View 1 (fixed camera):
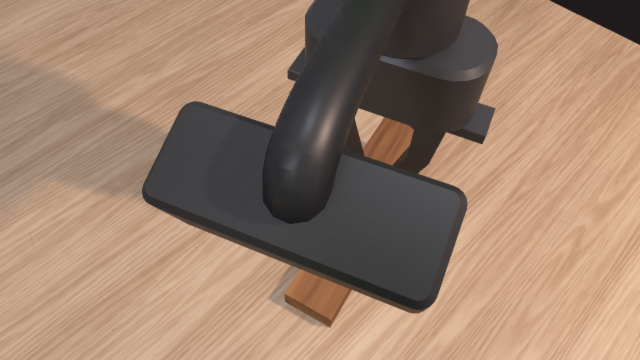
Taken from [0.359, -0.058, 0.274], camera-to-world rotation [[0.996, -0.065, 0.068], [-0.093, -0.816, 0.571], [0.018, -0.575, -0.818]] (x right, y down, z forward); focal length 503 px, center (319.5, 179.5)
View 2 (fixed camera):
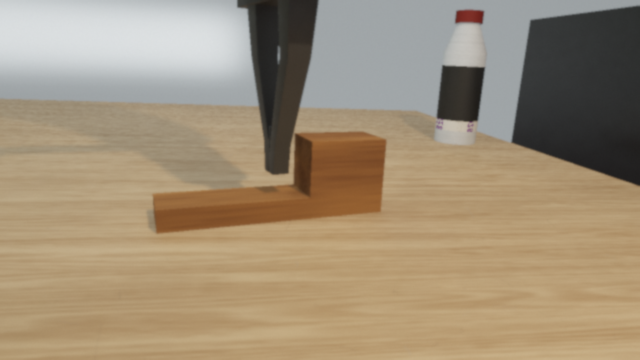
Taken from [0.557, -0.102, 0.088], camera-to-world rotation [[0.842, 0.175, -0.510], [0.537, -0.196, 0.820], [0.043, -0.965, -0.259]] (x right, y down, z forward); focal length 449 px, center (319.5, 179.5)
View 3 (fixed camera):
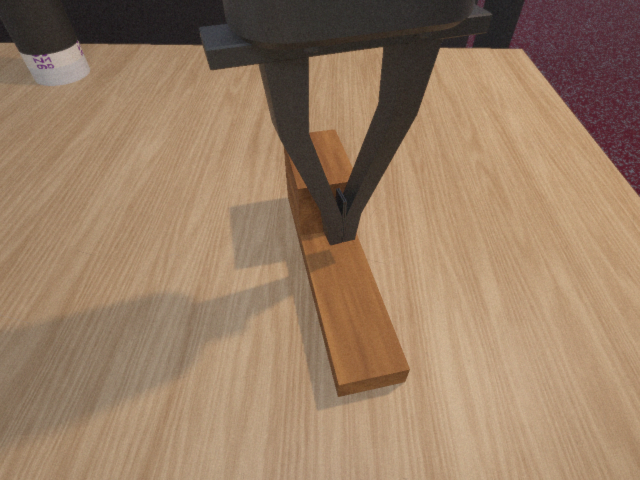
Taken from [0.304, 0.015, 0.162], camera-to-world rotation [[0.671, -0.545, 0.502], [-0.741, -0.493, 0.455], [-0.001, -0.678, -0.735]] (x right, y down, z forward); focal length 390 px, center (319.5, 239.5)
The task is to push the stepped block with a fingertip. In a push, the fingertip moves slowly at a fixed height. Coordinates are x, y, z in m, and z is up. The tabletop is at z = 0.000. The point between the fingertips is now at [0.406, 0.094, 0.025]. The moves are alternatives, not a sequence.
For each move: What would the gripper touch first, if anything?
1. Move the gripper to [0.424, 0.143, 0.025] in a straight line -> The stepped block
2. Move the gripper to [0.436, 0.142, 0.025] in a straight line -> The stepped block
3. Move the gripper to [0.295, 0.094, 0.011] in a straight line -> Nothing
